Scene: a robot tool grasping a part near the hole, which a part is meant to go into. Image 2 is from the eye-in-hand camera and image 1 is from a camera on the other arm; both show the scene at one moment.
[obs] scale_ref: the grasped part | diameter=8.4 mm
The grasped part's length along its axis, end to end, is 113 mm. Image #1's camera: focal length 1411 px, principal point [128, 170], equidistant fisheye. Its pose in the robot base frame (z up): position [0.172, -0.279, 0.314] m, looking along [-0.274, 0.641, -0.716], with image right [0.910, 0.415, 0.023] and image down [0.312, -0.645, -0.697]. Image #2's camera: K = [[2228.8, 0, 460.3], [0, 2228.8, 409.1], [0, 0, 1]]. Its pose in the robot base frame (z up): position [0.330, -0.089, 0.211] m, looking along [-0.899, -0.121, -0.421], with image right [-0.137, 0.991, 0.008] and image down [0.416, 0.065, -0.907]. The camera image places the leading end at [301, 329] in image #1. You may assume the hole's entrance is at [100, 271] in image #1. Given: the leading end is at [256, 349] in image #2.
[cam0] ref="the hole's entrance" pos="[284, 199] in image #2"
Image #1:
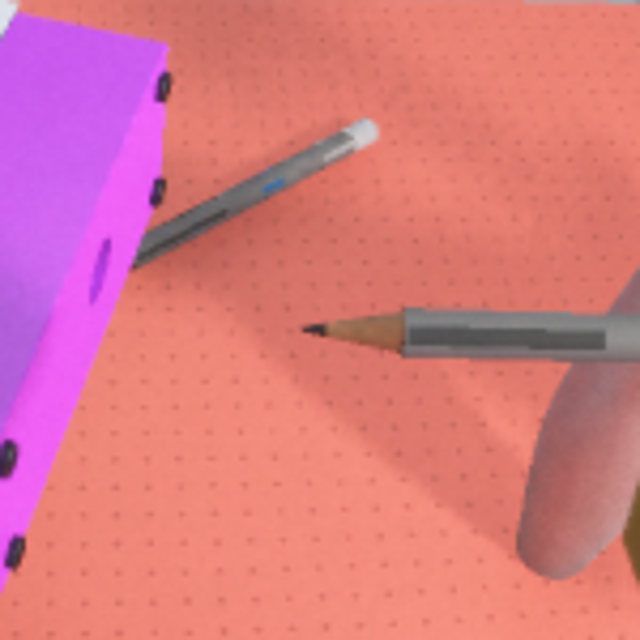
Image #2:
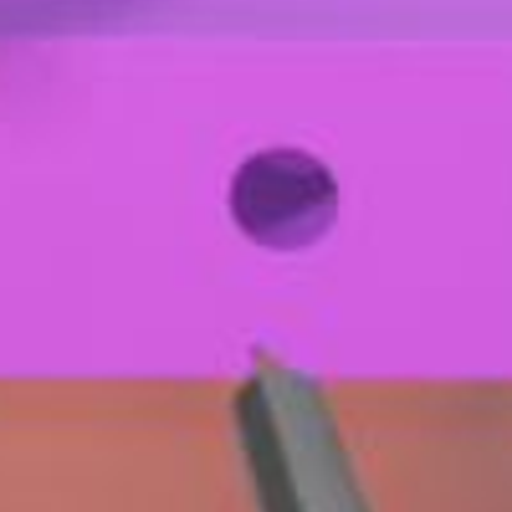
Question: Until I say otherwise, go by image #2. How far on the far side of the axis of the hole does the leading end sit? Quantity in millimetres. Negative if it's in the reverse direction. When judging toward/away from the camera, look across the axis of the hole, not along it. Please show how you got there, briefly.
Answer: Image #2: leading end at [256, 349], hole at [284, 199]
Image #1: leading end at [301, 329], hole at [100, 271]
Let g be the gap along the axis, d the offset away from image #2's camera, and s the offset to the right in image #2
s ≈ 0.4 mm
In image #2 it looks 14.2 mm out along the axis: 0.34 g + 0.94 d = 14.2
In image #1 it looks 35.1 mm out along the axis: 0.98 g + 0.12 d + 0.15 s = 35.1
Solving: g = 35.5 mm, d = 2.3 mm
Final answer: +2.3
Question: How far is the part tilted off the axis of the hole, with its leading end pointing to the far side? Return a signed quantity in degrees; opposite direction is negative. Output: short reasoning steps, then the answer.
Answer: Leading end at [256, 349]
30 mm back along its center line: [295, 467]
If it were straight, that would be at [226, 495]
The difference has a component of 37.2 px to the near side
At about 10.94 px/mm, that's 37.2 / 10.94 = 3.4 mm
Its back end leans asin(3.4 / 30) = 7° that way, so its leading end points to the far side
Final answer: +7
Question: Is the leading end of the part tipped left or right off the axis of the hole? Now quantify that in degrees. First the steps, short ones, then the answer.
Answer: Leading end at [256, 349]
30 mm back along its center line: [295, 467]
If it were straight, that would be at [226, 495]
The difference has a component of 62.4 px right
At about 12.32 px/mm, that's 62.4 / 12.32 = 5.1 mm
Its back end leans asin(5.1 / 30) = 10° that way, so its leading end points left
Final answer: Left, 10°
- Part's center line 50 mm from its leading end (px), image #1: [593, 337]
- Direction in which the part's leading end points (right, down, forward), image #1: [-0.99, -0.04, 0.11]
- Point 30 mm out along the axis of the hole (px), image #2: [261, 305]
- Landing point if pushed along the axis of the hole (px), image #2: [283, 219]
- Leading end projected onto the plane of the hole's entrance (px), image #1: [99, 280]
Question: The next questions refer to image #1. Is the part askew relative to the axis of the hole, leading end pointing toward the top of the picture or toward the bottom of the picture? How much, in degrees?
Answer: Down, 11°
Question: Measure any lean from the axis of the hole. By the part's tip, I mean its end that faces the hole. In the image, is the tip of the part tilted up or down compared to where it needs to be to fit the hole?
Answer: down
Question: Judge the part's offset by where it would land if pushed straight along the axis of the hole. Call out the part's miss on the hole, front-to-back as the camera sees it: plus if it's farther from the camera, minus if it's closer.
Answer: +1.7 mm
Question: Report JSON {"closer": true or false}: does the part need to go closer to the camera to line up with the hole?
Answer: {"closer": true}
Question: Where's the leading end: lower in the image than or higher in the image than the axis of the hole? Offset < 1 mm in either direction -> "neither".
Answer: Lower
